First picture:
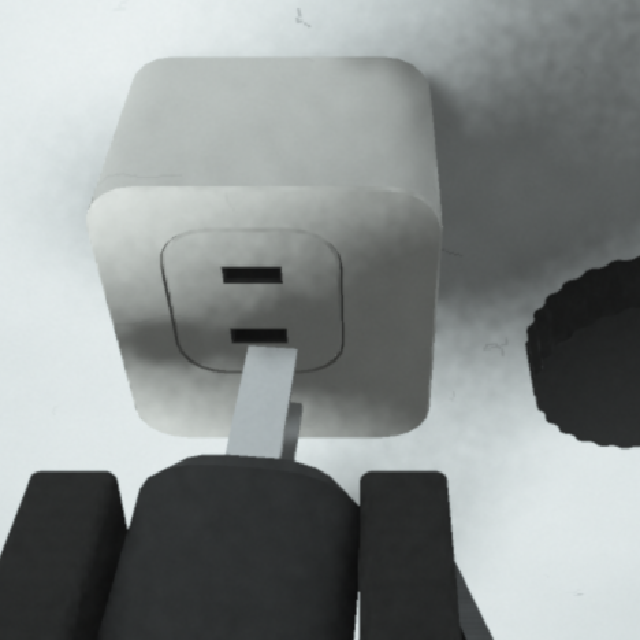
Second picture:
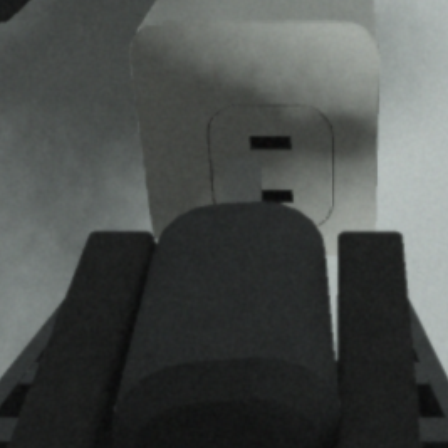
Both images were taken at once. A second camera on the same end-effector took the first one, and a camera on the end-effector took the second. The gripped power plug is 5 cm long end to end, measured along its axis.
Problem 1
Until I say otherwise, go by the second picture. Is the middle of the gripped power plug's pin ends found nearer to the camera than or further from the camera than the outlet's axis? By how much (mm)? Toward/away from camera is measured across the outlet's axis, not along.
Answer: Nearer, 2.3 mm

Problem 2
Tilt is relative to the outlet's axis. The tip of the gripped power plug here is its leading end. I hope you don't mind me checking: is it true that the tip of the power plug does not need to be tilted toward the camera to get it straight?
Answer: No

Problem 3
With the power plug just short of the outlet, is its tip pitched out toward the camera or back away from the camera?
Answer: Back away from the camera

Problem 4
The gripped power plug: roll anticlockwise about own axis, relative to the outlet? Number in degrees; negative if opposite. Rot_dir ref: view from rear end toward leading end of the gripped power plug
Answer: 0.0

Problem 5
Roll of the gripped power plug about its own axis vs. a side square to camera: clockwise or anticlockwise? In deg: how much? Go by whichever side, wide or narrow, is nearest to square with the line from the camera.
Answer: Anticlockwise, 6.4°

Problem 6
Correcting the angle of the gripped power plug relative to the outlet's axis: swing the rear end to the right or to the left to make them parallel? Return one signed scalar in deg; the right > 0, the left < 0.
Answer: -4.2

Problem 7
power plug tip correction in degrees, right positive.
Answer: 4.2

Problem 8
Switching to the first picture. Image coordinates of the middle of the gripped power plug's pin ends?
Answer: (277, 376)

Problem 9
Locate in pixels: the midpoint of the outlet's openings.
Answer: (255, 306)

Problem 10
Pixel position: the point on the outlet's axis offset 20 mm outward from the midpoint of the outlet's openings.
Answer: (240, 432)

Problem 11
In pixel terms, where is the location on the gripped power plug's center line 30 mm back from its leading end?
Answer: (233, 613)

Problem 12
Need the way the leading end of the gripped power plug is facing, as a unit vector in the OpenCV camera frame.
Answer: [0.09, -0.67, 0.73]

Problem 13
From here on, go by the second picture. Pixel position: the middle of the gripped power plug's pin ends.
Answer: (246, 189)

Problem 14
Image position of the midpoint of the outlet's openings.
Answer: (271, 170)

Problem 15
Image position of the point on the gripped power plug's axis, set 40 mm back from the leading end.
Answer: (232, 379)

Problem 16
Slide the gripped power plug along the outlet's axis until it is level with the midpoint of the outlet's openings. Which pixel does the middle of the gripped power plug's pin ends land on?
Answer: (253, 157)

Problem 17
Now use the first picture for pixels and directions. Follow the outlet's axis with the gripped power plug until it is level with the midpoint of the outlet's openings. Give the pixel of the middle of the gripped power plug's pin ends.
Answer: (282, 320)

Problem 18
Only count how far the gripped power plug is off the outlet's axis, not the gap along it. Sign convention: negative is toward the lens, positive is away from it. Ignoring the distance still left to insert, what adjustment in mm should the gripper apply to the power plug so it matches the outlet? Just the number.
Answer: -2.5
